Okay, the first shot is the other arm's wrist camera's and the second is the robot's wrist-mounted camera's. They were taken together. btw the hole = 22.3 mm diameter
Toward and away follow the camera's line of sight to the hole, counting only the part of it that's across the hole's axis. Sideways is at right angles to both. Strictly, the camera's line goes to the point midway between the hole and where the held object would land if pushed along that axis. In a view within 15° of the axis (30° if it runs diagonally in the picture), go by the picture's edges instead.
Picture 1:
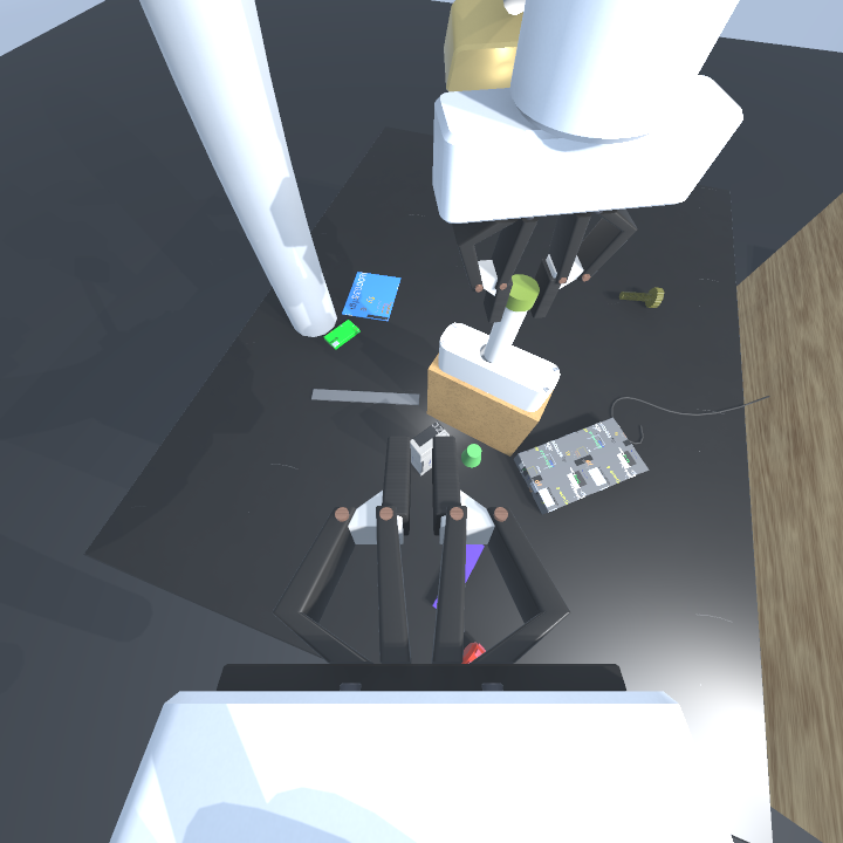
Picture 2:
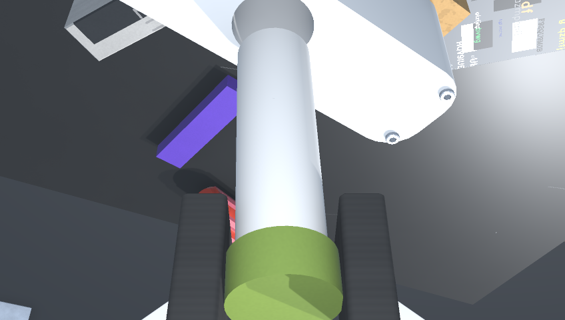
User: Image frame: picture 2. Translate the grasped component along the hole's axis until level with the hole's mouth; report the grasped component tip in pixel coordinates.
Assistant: [273, 43]
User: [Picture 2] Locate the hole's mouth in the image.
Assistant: [272, 26]
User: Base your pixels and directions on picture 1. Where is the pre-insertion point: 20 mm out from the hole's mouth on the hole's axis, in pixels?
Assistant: [496, 338]
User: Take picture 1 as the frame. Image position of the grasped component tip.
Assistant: [494, 354]
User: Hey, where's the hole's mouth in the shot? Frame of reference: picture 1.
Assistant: [492, 352]
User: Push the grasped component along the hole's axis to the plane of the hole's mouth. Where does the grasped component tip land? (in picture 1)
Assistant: [493, 358]
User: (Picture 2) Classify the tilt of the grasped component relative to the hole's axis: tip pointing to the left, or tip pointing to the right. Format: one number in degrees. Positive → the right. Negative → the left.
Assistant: -2
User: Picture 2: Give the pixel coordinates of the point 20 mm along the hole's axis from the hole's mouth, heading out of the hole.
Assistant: [272, 75]
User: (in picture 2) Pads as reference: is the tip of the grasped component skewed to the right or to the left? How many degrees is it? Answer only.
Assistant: Left, 2°
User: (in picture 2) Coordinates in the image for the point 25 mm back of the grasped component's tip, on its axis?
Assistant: [276, 120]
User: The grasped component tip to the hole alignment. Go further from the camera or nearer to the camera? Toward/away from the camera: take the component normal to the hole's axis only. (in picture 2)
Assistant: Nearer
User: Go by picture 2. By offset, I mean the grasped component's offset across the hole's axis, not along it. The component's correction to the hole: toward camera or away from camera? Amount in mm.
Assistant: Toward camera, 5.7 mm.
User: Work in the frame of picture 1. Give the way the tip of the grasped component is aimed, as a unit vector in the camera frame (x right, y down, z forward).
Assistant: [-0.03, 0.41, 0.91]
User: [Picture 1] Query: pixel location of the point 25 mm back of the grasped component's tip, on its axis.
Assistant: [502, 336]
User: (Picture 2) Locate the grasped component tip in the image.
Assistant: [273, 54]
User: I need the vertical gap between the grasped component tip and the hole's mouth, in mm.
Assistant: 4.9 mm
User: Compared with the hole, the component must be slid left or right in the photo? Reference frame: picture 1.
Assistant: Left
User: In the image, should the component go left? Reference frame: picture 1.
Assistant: Yes
